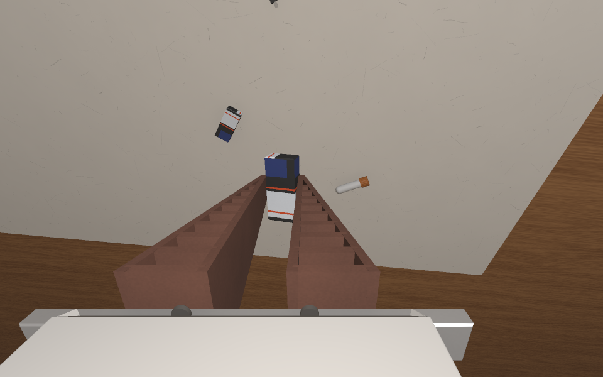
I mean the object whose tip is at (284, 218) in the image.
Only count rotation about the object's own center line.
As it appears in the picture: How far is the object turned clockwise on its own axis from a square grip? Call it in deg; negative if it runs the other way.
15
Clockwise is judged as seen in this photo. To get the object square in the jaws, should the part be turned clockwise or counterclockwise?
Counterclockwise
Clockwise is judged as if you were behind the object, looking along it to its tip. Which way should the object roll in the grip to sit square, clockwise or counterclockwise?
Counterclockwise
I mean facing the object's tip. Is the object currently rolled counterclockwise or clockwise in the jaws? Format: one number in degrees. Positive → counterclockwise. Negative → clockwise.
15
